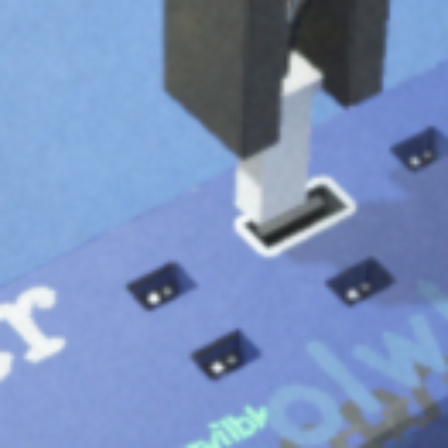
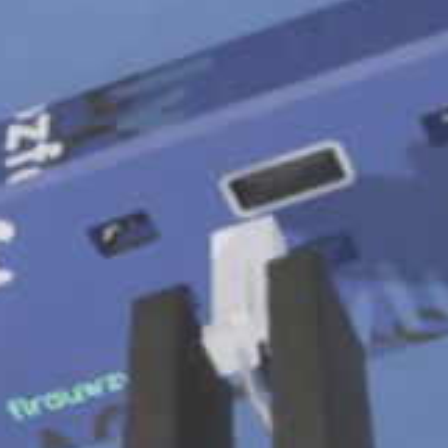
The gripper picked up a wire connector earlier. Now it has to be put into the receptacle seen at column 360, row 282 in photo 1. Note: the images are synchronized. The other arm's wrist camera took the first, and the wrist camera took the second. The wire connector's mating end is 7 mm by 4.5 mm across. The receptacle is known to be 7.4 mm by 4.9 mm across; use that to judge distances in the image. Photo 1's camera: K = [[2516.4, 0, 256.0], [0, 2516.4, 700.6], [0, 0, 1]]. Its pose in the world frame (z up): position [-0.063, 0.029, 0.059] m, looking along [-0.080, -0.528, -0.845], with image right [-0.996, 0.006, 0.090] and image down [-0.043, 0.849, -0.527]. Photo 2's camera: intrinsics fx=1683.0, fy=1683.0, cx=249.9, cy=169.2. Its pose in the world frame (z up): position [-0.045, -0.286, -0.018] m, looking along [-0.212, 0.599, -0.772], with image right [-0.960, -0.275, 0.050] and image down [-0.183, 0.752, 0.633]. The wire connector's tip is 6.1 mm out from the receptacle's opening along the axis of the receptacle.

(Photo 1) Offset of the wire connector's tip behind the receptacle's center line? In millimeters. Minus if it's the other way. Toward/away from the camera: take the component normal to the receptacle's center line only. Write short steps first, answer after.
Photo 1: tip at [271, 204], receptacle at [360, 282]
Photo 2: tip at [248, 238], receptacle at [324, 254]
Let g be the gap along the axis, d the offset away from photo 1's camera, and s the offset to the right in photo 1
s ≈ -11.6 mm
In photo 1 it looks 6.8 mm out along the axis: 0.67 g + 0.74 d + 0.02 s = 6.8
In photo 2 it looks -2.7 mm out along the axis: 0.68 g - 0.63 d + 0.38 s = -2.7
Solving: g = 6.2 mm, d = 3.9 mm
Final answer: 3.9

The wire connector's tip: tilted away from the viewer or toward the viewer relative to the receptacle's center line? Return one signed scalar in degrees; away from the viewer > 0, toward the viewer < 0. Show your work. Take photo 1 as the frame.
Tip at [271, 204]
10 mm back along its center line: [274, 136]
If it were straight, that would be at [279, 141]
The difference has a component of 4.6 px away from the viewer
At about 6.55 px/mm, that's 4.6 / 6.55 = 0.7 mm
Its back end leans asin(0.7 / 10) = 4° that way, so its tip points toward the viewer
Final answer: -4
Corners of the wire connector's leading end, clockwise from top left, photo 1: [235, 205], [283, 181], [307, 202], [259, 227]
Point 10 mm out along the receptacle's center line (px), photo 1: [371, 222]
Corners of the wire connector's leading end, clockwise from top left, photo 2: [211, 232], [271, 213], [286, 244], [226, 263]
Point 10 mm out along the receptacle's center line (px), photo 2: [332, 315]
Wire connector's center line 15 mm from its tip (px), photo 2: [251, 326]
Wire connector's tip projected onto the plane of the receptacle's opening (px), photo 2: [246, 201]
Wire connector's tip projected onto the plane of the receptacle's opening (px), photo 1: [266, 240]

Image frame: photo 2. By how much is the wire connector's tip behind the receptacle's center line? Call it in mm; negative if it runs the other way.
-9.1

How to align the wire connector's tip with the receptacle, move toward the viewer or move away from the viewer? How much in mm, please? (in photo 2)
Away, 9.1 mm
